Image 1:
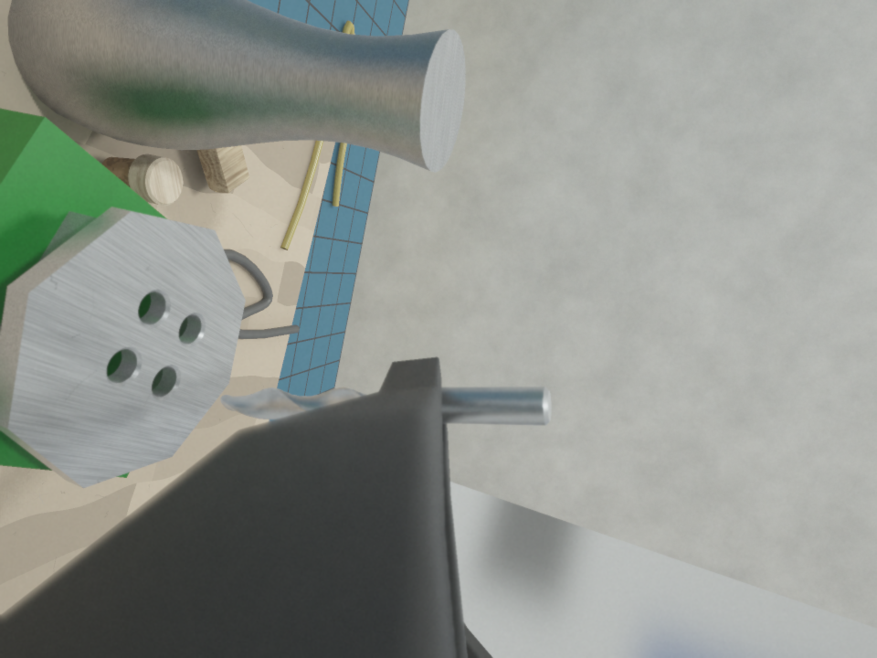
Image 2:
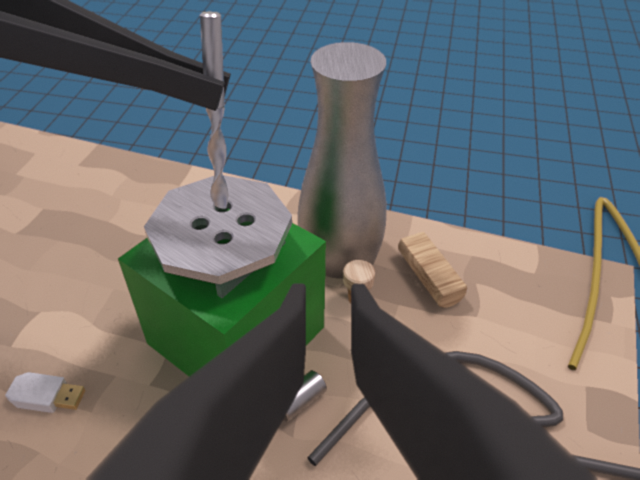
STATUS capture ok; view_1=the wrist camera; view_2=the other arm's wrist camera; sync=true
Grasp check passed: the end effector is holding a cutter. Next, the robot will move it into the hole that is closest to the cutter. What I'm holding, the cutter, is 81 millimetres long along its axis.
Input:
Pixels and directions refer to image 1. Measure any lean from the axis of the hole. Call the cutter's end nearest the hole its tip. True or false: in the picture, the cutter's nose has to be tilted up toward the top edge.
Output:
True
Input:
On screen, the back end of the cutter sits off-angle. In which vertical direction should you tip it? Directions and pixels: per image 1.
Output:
Down
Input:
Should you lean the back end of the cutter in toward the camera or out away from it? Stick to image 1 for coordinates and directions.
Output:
away
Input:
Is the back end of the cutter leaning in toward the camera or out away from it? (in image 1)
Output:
toward
